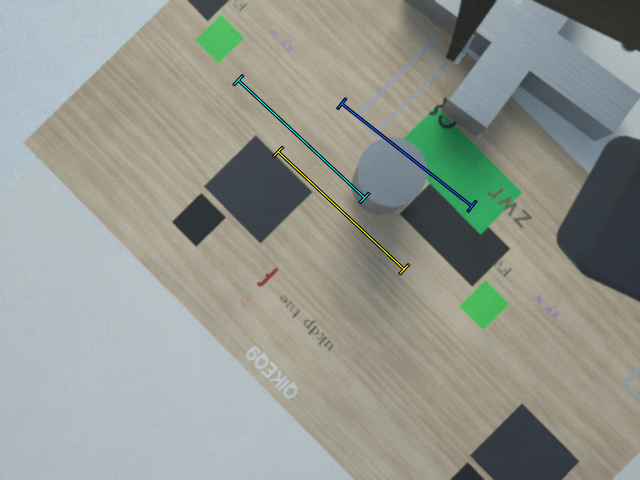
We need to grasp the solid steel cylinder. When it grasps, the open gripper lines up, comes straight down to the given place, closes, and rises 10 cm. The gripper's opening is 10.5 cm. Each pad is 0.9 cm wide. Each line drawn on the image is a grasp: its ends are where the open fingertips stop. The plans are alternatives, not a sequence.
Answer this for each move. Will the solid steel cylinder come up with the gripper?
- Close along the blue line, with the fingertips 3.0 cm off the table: No.
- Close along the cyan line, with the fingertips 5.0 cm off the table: No.
